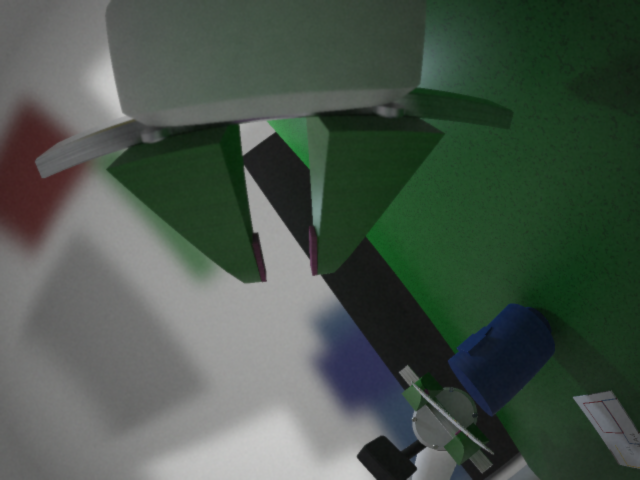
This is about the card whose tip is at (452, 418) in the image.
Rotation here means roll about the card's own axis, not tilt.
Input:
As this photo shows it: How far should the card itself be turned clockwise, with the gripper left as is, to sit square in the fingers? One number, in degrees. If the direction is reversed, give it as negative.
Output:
7
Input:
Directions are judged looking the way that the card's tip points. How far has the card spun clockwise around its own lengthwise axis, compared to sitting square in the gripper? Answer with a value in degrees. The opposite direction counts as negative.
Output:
7
